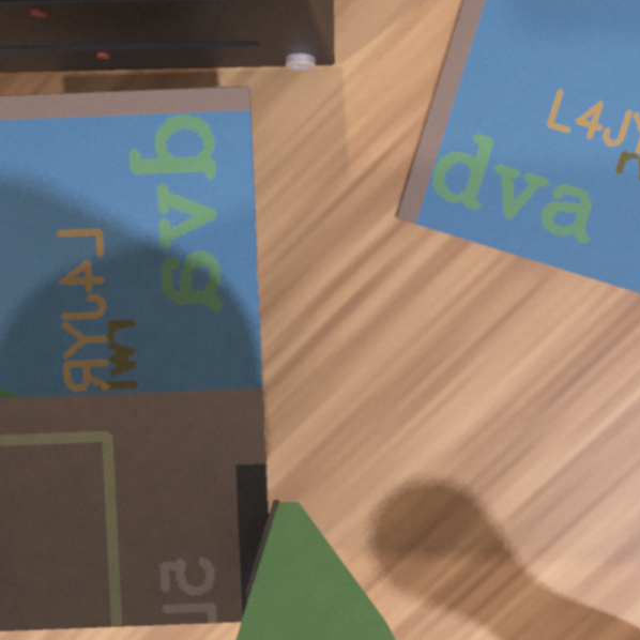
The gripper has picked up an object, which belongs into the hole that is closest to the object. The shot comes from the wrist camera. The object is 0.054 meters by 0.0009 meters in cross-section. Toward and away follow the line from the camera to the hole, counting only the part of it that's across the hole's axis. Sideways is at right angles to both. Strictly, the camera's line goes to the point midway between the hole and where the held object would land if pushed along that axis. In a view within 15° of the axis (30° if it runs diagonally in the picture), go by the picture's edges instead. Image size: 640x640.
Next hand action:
Swing the object's tail end 2.3 degrees away from the viewer, pivoting on its tip. Roll it 2.6 degrees anticlockwise, as seen from its tail end. Shift the object 2.1 mm to the right and 5.6 mm away from the viewer. Then push it straight in.

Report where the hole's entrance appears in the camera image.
(91, 47)

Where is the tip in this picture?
(79, 92)

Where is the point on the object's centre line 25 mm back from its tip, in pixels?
(87, 250)

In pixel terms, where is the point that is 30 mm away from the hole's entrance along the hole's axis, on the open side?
(97, 227)

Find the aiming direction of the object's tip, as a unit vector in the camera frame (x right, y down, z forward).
[-0.04, -1.00, -0.03]

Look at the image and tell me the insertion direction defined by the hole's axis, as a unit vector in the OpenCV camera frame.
[-0.01, -1.00, -0.06]

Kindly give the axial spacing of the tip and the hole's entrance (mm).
9.0

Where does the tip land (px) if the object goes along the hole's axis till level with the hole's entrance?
(77, 35)
